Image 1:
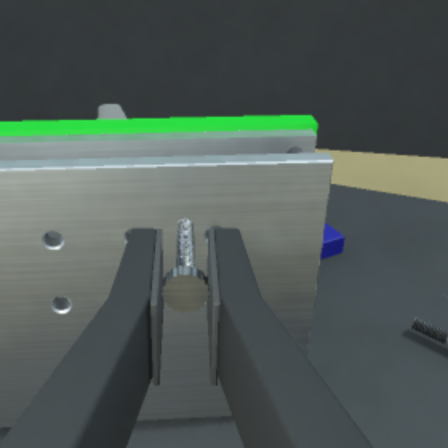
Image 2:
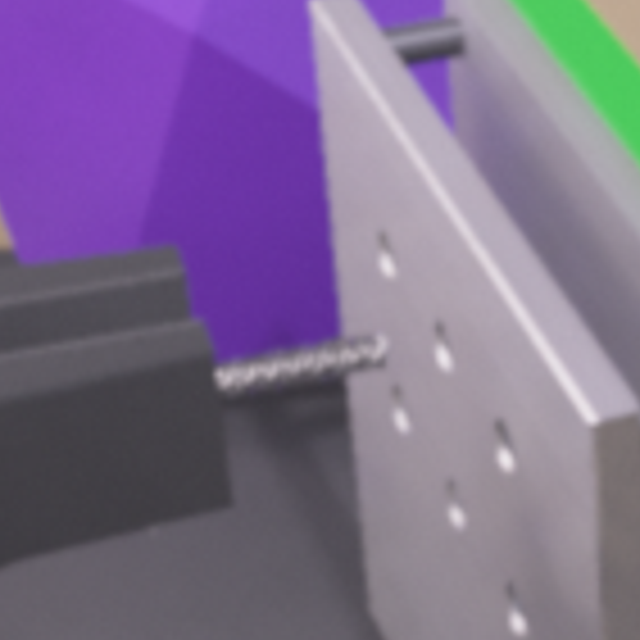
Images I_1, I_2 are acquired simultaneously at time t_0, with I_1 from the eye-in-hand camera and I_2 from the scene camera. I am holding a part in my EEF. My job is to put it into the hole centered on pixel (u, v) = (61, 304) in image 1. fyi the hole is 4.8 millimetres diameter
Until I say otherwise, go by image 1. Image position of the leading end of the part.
(185, 225)

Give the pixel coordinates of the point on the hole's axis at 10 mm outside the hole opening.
(55, 329)

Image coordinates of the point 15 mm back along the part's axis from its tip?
(185, 261)

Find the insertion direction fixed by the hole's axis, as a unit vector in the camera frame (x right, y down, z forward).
[-0.06, -0.46, 0.89]

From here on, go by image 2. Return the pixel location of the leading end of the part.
(383, 349)

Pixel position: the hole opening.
(400, 408)

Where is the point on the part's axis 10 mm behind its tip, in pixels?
(286, 367)

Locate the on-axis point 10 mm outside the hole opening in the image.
(317, 427)

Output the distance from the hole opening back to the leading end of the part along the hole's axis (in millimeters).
9.7

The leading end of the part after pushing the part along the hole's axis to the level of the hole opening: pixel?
(473, 329)

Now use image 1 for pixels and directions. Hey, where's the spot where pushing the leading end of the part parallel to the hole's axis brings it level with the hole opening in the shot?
(183, 205)

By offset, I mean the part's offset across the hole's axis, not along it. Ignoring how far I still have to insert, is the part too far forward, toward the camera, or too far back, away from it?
It's too far forward.

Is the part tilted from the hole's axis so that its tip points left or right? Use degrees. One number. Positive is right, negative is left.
4

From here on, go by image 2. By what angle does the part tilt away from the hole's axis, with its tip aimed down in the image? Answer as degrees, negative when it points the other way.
2
